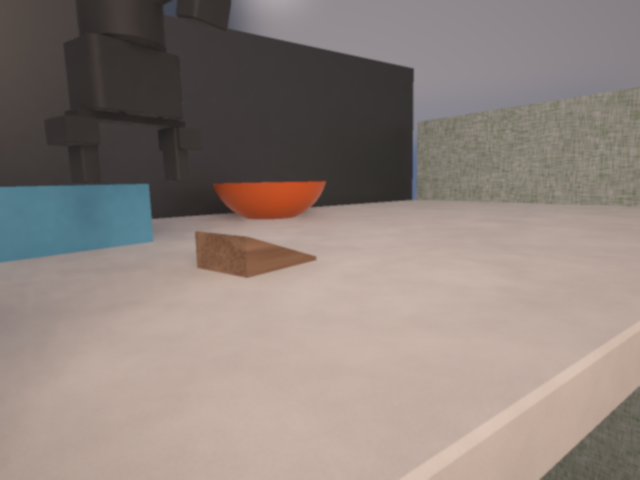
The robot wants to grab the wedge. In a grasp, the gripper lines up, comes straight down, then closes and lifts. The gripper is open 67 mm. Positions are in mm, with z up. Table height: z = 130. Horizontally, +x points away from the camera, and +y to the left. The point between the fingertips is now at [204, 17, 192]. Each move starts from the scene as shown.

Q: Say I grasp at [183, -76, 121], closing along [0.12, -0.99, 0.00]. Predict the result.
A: A finger hits the wedge on the way in.

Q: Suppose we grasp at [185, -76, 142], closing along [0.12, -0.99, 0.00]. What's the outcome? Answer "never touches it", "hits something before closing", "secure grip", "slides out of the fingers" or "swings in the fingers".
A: slides out of the fingers
